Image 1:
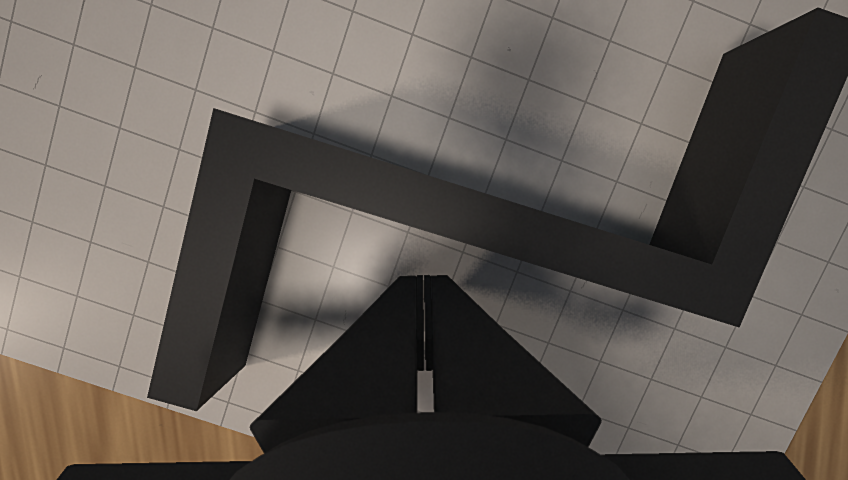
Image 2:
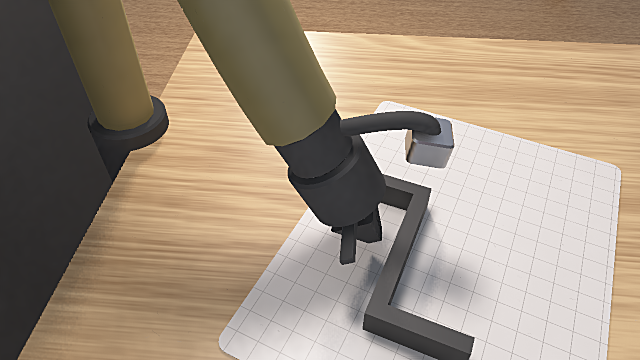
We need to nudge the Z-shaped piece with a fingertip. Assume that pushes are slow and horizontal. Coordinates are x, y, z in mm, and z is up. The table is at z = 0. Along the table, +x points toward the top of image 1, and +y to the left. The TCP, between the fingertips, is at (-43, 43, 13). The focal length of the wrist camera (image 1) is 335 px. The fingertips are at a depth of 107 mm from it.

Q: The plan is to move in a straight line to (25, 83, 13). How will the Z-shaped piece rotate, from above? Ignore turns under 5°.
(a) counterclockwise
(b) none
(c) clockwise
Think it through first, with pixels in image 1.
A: The push goes from (423, 290) to (289, 68).
In image 1, it goes mostly up.
The center of mass is at (478, 219).
The push's line passes left of the center of mass.
Pushing up, left of the center of mass, turns it clockwise.
Answer: c

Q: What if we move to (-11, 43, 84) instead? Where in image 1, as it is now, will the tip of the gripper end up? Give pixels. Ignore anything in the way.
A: (426, 169)
